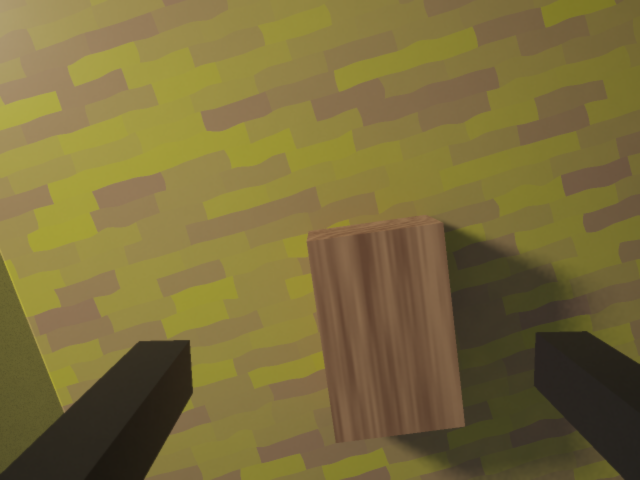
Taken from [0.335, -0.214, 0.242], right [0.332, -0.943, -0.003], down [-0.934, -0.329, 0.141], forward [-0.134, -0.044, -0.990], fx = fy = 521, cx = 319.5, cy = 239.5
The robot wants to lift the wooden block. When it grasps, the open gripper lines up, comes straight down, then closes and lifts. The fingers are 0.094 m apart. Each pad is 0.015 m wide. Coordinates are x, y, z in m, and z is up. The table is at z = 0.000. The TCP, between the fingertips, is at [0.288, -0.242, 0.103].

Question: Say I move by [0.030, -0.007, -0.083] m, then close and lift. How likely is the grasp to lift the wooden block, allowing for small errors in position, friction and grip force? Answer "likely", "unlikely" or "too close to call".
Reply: likely
